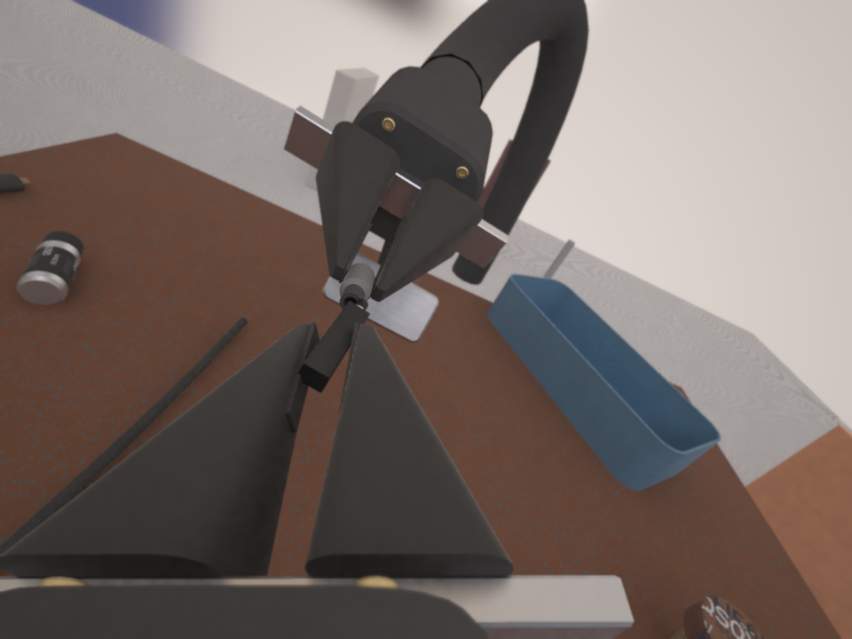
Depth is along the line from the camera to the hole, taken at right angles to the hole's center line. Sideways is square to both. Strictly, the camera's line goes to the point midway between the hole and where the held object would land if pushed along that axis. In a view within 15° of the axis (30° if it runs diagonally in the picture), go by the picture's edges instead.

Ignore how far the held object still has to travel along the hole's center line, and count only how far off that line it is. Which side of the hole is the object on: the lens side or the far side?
the lens side
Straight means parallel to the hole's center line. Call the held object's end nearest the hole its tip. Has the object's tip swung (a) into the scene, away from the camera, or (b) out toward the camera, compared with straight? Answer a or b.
b
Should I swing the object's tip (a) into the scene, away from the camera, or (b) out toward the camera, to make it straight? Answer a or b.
a
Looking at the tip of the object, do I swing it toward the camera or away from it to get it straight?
Away
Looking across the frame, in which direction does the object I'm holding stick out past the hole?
To the right.
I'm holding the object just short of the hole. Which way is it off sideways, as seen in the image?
Right.
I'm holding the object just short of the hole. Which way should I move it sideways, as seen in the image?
Left.
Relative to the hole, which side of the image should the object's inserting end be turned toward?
Left
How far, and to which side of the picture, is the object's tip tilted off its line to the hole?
9° to the right
